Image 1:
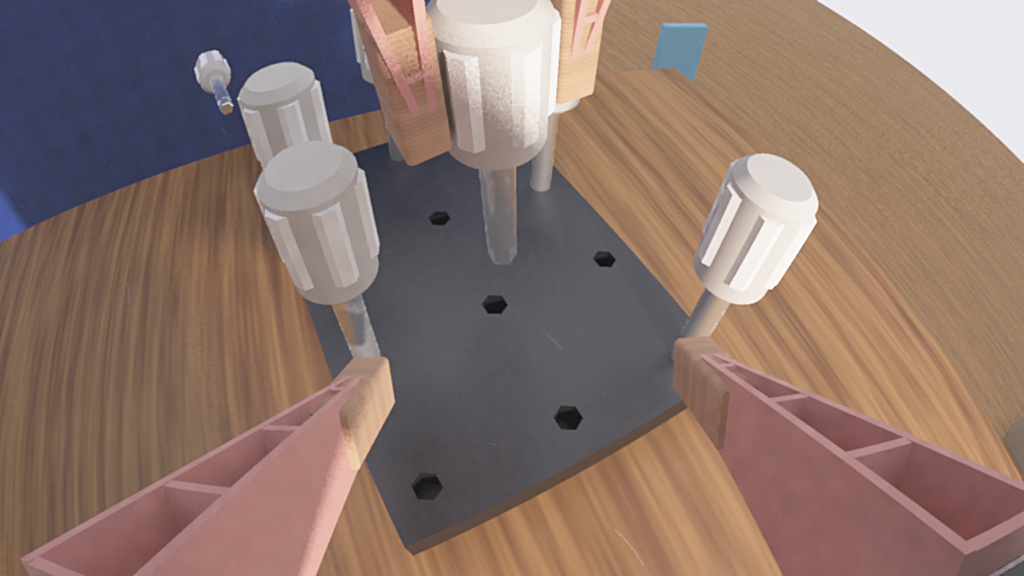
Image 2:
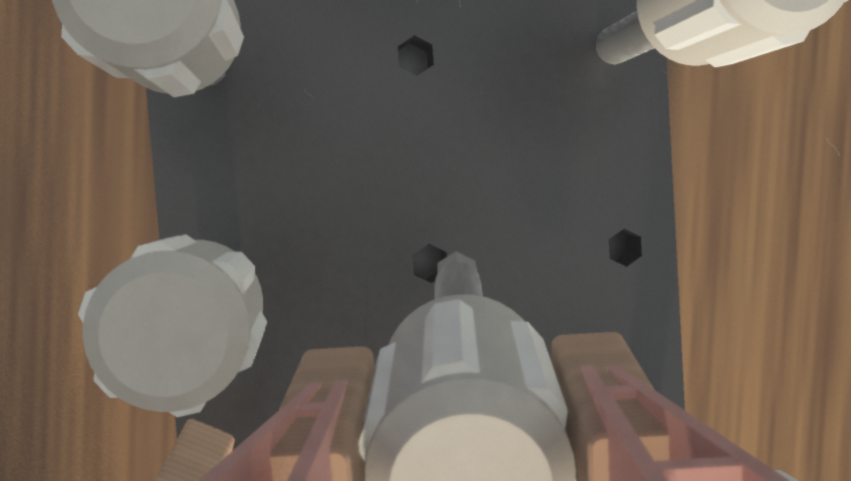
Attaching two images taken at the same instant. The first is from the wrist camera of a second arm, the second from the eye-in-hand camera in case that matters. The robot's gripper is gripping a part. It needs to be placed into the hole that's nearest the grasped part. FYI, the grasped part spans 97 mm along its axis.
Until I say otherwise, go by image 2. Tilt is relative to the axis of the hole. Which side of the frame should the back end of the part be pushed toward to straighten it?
Right
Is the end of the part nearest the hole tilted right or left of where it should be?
right
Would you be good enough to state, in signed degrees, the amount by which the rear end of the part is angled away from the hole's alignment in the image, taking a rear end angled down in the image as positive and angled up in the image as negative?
+9.9°
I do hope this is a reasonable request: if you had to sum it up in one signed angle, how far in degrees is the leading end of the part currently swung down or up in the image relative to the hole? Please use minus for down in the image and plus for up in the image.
+9.9°
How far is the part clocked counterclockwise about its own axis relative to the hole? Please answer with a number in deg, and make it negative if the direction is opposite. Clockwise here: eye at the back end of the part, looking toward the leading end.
0.4
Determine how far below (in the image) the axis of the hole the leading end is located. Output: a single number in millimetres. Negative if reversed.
0
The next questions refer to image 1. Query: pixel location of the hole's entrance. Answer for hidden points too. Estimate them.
[494, 304]
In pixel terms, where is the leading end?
[502, 254]
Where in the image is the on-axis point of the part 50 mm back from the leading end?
[496, 157]
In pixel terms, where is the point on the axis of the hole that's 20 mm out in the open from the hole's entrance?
[495, 270]
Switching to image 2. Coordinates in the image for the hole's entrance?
[430, 263]
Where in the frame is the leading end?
[457, 271]
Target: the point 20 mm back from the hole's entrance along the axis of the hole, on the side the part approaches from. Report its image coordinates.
[441, 270]
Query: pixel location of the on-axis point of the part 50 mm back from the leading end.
[462, 348]
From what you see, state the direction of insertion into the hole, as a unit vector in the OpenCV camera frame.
[-0.12, -0.05, 0.99]
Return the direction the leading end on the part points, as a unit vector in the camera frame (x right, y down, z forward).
[0.02, -0.22, 0.97]
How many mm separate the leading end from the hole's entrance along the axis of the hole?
27 mm
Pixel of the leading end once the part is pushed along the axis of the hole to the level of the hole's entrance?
[439, 262]
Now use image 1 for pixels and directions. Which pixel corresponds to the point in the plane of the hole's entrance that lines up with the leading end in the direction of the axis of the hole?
[500, 302]
